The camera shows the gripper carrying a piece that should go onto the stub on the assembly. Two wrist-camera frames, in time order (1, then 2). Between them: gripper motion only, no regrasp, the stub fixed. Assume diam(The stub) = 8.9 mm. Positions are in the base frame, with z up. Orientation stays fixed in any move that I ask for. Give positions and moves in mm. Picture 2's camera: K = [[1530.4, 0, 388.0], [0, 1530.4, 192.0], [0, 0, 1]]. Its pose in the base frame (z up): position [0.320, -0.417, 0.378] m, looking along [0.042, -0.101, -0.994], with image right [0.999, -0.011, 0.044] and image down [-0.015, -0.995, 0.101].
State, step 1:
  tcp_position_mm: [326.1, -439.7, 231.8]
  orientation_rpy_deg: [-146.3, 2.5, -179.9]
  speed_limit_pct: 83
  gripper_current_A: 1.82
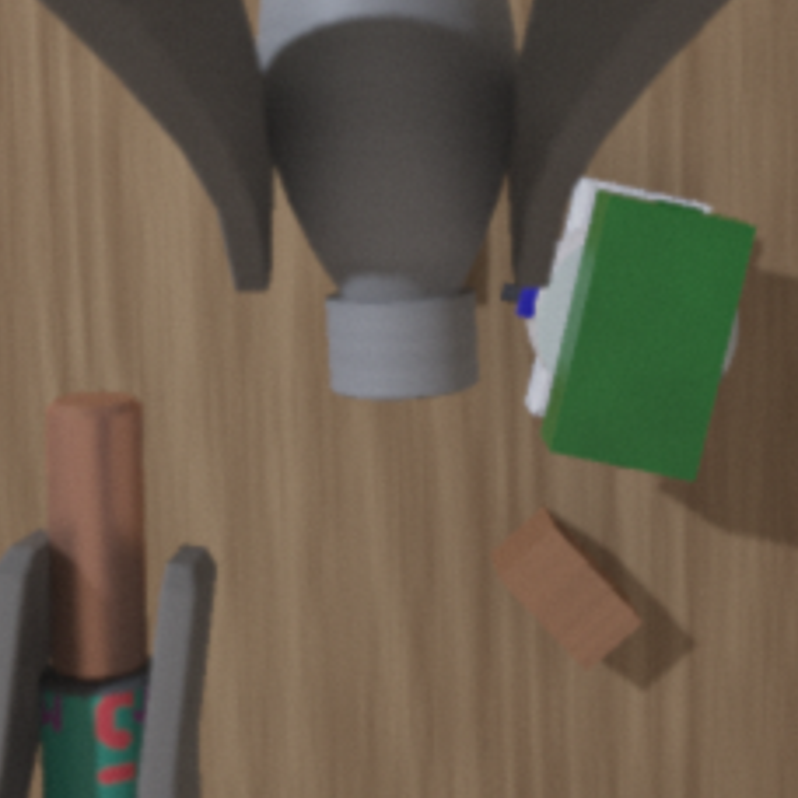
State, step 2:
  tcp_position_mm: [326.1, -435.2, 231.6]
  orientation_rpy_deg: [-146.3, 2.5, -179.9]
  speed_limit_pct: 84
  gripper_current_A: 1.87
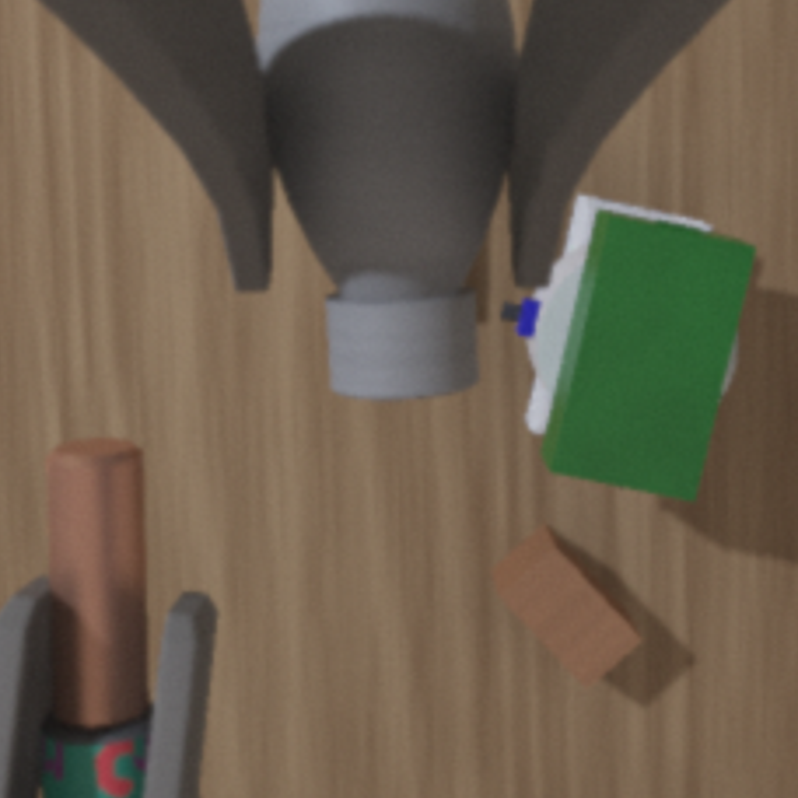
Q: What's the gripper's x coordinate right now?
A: 326.1 mm
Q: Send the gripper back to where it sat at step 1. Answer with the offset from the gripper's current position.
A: [0.0, -4.5, 0.2]
